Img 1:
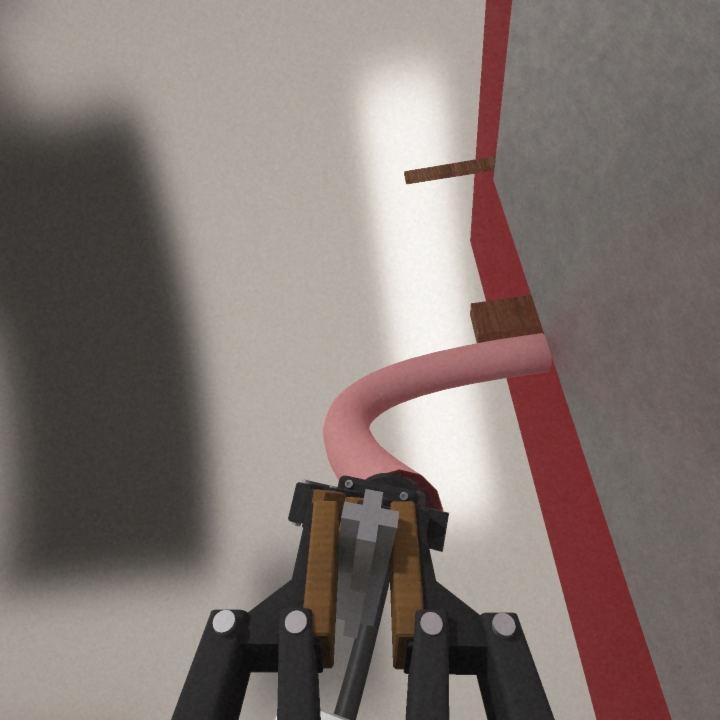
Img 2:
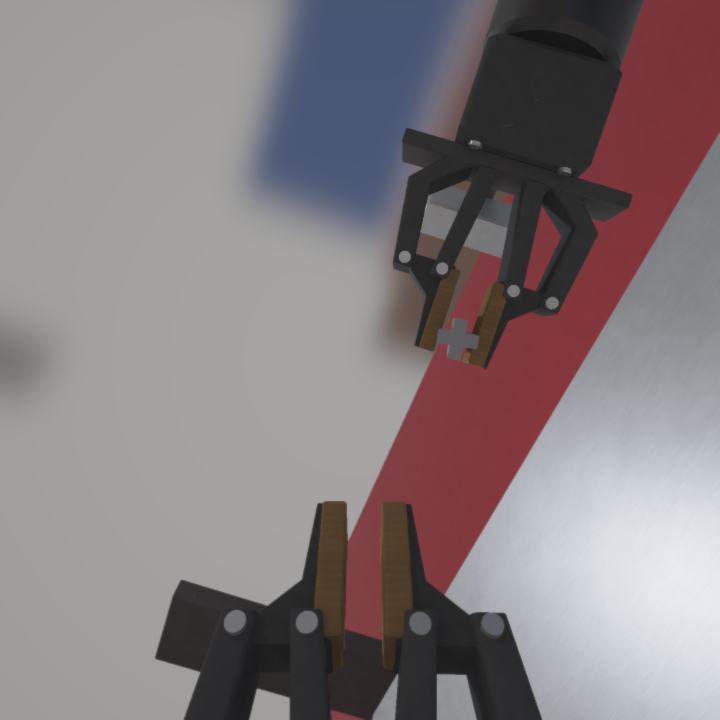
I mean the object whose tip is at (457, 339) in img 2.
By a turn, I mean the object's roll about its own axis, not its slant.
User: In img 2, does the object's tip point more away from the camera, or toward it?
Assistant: Toward

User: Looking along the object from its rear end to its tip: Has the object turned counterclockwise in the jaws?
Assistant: No

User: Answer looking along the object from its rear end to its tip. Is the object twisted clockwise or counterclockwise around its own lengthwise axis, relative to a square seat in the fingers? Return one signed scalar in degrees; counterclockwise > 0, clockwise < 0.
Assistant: -8

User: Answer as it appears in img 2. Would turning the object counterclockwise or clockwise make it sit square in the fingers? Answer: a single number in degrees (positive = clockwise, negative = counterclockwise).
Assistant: 8
